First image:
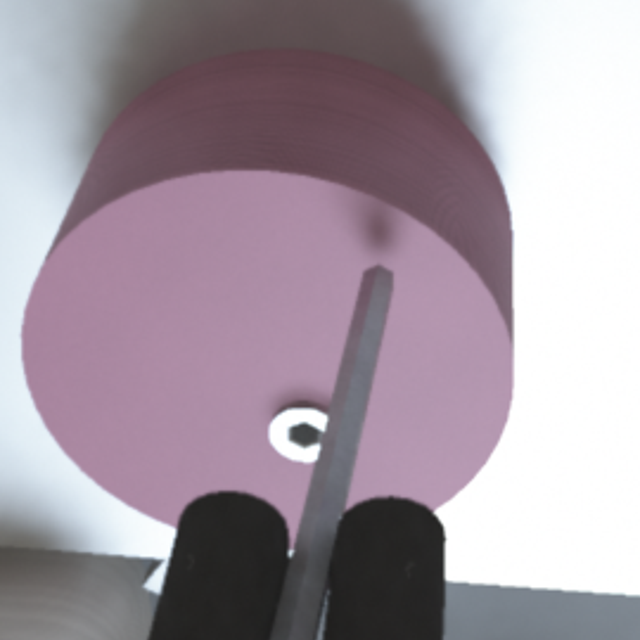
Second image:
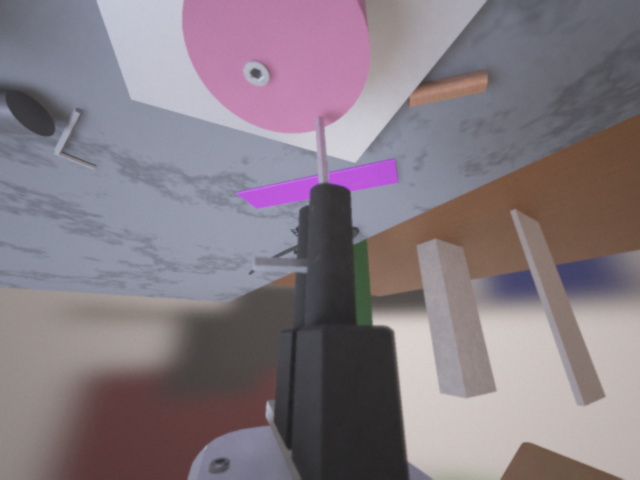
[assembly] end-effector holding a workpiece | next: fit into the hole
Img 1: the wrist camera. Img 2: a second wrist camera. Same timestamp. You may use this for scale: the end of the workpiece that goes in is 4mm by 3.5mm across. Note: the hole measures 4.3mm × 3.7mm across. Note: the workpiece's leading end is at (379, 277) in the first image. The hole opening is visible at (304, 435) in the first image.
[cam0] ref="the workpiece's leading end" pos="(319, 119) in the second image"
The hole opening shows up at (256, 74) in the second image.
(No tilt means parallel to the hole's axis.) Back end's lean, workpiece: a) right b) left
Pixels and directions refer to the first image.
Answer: b
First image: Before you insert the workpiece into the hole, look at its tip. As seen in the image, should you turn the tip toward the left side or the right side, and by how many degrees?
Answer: The left side, 3.7 degrees
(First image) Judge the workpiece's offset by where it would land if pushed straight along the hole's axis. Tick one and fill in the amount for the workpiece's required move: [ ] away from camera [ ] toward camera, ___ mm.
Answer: Away from camera, 27.5 mm
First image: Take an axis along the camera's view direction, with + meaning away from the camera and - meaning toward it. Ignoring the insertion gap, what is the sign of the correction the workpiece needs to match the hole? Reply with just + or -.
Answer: +
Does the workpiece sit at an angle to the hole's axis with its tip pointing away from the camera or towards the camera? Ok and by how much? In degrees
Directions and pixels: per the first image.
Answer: Away, 2.3°
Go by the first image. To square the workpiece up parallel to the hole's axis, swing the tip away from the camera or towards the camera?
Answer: Towards
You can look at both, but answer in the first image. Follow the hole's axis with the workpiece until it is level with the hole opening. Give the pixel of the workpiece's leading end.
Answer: (380, 269)
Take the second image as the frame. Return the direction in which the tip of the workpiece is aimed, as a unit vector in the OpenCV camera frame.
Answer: [-0.07, -0.89, 0.44]
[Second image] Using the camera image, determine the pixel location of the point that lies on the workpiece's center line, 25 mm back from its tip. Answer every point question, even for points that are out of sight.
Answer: (322, 166)
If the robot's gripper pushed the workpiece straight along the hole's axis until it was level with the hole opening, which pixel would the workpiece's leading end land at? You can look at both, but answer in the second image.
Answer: (319, 116)
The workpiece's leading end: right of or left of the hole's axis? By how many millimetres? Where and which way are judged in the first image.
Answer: Right, 6.1 mm
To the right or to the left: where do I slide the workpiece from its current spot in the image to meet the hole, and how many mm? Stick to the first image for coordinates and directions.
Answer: To the left, 6.1 mm
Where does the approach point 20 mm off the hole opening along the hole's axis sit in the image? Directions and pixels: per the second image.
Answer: (249, 116)
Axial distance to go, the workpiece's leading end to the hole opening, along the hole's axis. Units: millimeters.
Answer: 1.5 mm
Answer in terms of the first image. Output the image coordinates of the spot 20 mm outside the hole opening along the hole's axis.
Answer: (283, 558)
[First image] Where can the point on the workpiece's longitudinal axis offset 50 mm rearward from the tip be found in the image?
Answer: (300, 611)
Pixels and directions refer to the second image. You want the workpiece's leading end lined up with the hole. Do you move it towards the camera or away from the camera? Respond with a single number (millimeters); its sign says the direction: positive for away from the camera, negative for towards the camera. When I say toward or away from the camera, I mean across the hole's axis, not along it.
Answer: -13.2
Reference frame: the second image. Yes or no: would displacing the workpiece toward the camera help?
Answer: Yes
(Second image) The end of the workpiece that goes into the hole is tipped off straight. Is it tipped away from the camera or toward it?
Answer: away
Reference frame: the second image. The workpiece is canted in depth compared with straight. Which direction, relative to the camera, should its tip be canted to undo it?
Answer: Toward the camera
